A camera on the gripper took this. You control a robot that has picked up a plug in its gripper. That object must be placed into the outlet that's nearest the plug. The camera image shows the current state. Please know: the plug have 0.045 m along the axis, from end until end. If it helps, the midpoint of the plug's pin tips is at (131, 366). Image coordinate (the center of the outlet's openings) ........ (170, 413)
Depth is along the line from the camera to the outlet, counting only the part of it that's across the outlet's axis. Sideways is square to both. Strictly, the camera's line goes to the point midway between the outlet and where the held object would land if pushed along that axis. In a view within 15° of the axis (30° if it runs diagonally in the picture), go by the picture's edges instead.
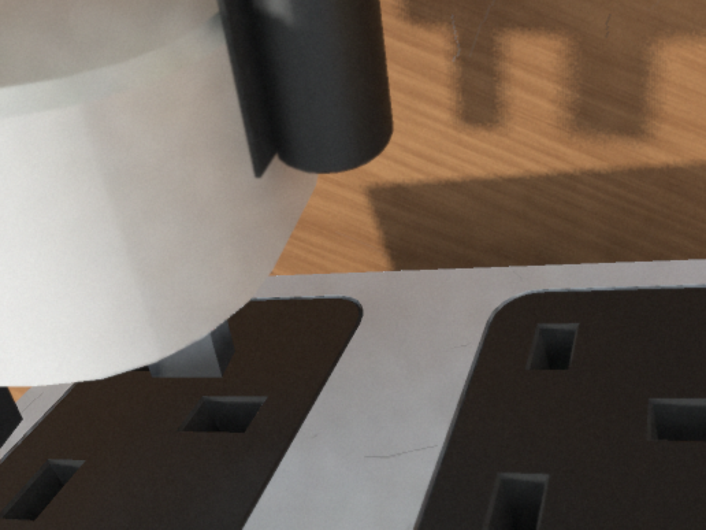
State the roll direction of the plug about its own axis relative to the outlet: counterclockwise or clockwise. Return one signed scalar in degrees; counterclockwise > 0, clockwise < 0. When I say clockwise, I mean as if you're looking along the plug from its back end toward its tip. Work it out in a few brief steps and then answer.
Across its tip, its midline runs from (32, 366) to (229, 366)
Matched to the outlet, that would run from (44, 354) to (221, 380)
So it's rolled about 10° counterclockwise
So: 10
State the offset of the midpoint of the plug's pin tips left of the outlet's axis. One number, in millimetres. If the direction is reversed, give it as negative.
1.2
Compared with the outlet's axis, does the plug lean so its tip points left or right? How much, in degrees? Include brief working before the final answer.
Tip at (131, 366)
30 mm back along its center line: (51, 142)
If it were straight, that would be at (6, 141)
The difference has a component of 39.2 px right
At about 12.09 px/mm, that's 39.2 / 12.09 = 3.2 mm
Its back end leans asin(3.2 / 30) = 6° that way, so its tip points left
So: 6 degrees left
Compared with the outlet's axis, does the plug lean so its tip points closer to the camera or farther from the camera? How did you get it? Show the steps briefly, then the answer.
If it were straight, the plug would be seen about 59° from end-on
It's seen about 51° from end-on
Its back end leans 59 - 51 = 8° closer to the camera, so its tip points farther from the camera
So: farther
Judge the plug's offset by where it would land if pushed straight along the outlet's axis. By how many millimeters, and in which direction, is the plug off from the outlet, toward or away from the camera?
1.9 mm toward the camera
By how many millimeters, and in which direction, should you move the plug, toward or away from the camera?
1.9 mm away from the camera
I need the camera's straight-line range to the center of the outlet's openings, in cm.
11.0 cm
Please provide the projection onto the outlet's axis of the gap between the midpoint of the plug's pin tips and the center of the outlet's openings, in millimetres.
9.9
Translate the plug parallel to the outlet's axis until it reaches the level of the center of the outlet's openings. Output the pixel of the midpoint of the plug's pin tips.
(164, 427)
